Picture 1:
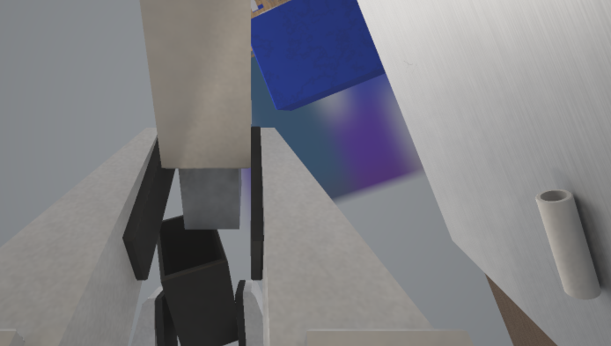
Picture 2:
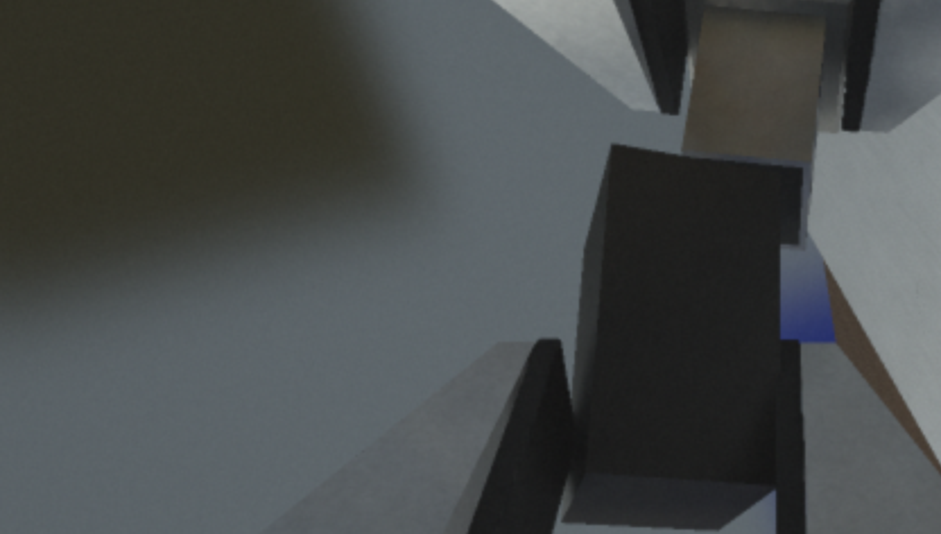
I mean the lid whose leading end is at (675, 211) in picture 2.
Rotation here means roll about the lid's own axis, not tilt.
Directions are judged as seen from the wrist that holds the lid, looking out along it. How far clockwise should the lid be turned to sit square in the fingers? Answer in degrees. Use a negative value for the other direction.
-17
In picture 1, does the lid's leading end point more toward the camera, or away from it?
Toward
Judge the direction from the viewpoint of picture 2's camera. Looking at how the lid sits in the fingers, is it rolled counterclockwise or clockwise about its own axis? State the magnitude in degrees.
17° clockwise
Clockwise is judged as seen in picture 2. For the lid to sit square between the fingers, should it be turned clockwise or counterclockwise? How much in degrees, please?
17° counterclockwise
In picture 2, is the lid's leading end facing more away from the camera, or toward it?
Away
